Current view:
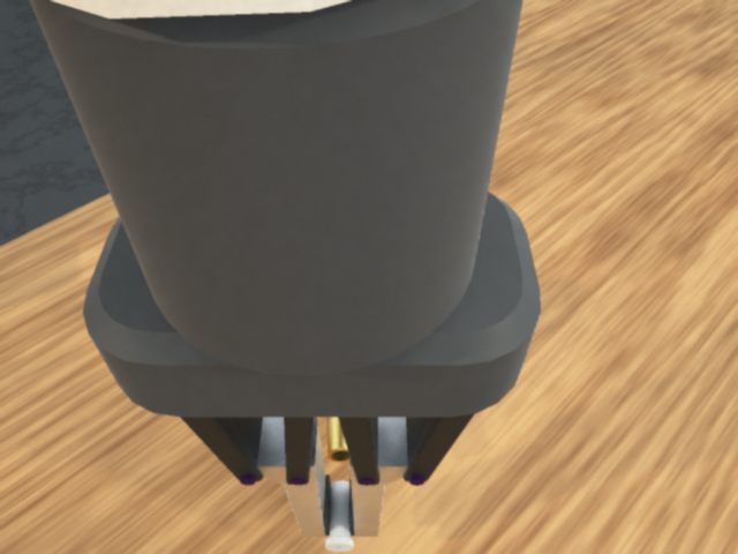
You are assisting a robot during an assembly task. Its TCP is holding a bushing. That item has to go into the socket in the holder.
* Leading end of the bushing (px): x=341, y=484
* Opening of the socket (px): x=340, y=455
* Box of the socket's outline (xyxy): [330, 450, 350, 461]
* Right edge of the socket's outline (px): x=350, y=455
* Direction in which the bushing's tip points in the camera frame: [0.00, -0.76, 0.65]
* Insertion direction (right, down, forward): [-0.06, -0.70, 0.71]
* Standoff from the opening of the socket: 8.6 mm
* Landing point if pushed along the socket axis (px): x=340, y=464
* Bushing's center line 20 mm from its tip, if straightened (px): x=342, y=536
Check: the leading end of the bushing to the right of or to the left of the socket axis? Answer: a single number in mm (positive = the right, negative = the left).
-0.2
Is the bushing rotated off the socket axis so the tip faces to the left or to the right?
Right
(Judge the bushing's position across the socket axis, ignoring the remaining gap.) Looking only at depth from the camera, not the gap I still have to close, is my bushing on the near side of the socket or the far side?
It's on the far side.
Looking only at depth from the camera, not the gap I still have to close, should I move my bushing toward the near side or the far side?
Toward the near side.
